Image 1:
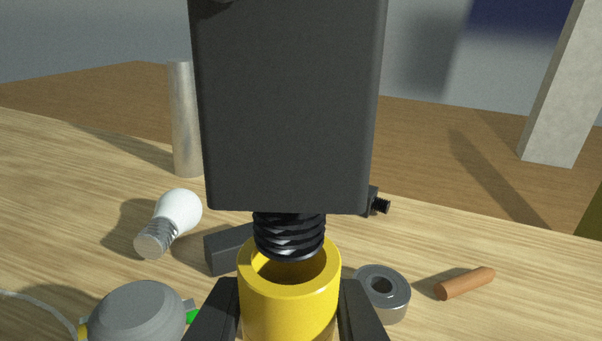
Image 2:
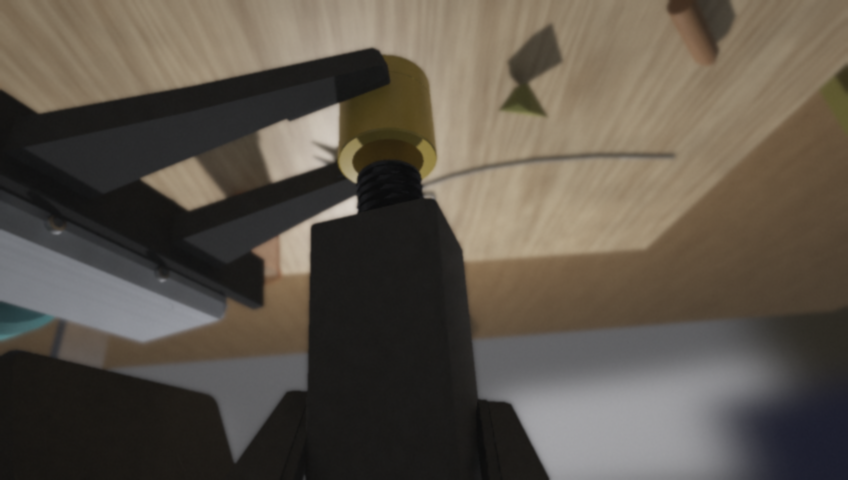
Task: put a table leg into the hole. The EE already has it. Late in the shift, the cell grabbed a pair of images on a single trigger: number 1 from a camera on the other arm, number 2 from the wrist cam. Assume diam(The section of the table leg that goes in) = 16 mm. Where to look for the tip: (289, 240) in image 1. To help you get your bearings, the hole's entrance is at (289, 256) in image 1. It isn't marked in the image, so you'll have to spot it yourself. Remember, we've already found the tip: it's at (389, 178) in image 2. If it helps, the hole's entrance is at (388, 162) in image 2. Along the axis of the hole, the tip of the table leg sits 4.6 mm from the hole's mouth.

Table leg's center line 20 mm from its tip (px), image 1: (289, 159)
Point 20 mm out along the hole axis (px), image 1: (289, 180)
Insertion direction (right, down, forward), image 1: [-0.02, 0.89, 0.46]
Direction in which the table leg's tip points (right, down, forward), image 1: [-0.02, 0.89, 0.45]
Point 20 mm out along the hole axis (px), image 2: (391, 234)
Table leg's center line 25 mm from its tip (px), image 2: (393, 274)
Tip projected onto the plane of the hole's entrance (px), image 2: (388, 162)
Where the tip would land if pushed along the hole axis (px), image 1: (289, 256)

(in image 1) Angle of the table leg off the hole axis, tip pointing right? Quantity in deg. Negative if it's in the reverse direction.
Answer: 0

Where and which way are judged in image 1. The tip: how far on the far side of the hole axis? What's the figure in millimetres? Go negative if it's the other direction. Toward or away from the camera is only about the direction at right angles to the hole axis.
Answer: 0.1

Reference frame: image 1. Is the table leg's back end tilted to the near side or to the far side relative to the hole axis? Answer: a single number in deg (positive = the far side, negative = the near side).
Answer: 0
